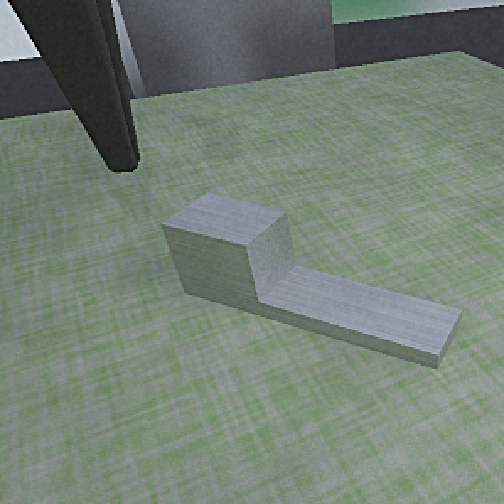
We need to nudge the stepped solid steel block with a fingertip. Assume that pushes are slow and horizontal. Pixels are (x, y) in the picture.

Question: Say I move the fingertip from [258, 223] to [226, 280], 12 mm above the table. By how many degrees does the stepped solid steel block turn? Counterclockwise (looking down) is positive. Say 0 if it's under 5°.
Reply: 28
